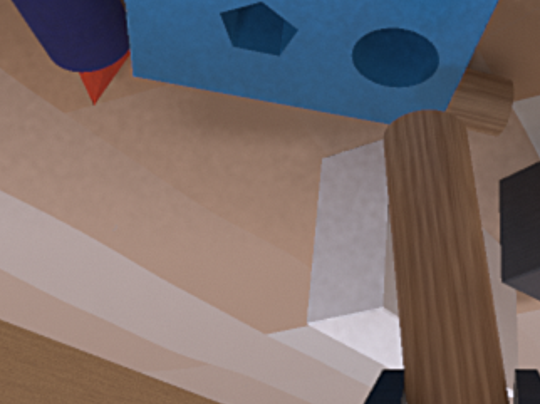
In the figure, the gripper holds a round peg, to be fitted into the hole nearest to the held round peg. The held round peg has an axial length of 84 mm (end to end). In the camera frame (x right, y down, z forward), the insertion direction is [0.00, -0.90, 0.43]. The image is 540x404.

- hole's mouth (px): (395, 59)
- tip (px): (425, 138)
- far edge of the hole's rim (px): (395, 87)
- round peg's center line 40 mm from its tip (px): (450, 340)
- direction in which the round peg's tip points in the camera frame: [-0.12, -0.87, 0.48]
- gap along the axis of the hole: 17.7 mm
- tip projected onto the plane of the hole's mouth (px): (427, 61)

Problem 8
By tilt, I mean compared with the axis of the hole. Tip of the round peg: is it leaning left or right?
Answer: Left.

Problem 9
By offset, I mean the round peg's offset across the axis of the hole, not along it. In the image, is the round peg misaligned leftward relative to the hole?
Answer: No

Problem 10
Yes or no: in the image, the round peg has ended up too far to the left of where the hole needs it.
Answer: No

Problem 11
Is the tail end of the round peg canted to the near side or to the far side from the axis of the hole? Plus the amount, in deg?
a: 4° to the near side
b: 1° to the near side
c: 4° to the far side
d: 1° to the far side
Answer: a

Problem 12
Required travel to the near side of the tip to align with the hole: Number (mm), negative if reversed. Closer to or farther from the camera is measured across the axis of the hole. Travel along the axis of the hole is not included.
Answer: 0.1

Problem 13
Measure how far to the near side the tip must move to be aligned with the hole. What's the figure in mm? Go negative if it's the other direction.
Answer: 0.1
